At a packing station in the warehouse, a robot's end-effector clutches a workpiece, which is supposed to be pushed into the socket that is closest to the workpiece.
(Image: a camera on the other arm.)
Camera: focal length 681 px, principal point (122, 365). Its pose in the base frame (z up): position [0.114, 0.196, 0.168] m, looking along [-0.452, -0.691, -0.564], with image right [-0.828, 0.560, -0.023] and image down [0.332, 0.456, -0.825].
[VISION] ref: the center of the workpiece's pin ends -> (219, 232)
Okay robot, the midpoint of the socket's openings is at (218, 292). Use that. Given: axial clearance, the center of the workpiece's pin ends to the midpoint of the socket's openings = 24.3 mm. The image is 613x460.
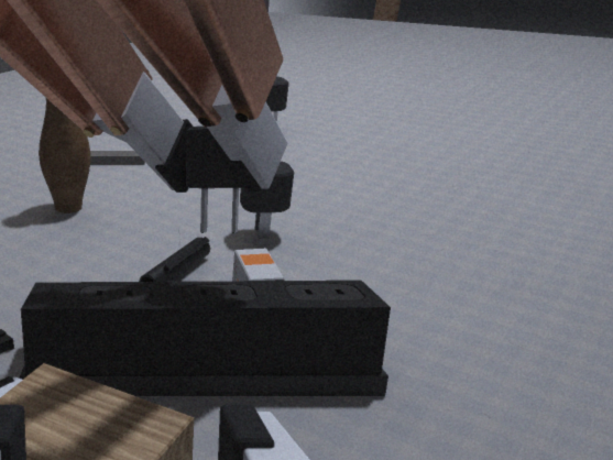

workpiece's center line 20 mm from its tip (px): (220, 182)
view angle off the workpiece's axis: 87.5°
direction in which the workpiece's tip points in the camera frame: [0.01, 0.97, 0.23]
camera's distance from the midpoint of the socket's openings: 28.9 cm
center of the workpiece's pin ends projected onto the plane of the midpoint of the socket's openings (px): (216, 290)
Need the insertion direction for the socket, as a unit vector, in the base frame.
[0.12, 0.17, -0.98]
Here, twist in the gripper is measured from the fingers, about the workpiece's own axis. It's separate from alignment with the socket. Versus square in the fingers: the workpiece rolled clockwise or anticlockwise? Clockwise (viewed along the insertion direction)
anticlockwise
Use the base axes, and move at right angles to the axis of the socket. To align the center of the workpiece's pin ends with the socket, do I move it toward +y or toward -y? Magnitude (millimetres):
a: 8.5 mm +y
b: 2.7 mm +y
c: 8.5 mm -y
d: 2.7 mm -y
b
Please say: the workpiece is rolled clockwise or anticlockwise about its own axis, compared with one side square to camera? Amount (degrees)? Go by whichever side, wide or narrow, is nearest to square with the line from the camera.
10.3° clockwise
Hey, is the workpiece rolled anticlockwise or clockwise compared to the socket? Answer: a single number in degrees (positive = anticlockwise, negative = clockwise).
-16.2
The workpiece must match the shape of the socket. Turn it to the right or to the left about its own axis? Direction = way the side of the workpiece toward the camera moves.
right
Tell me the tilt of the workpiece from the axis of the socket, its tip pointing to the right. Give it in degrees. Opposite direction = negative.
0.6
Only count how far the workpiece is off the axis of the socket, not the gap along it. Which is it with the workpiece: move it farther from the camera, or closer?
Move it closer to the camera, 3.0 mm.
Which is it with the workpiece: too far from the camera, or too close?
Too far from the camera, 3.0 mm.
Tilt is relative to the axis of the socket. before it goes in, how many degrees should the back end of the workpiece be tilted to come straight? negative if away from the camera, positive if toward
+8.9°
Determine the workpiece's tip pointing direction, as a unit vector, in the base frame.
[0.21, 0.29, -0.93]
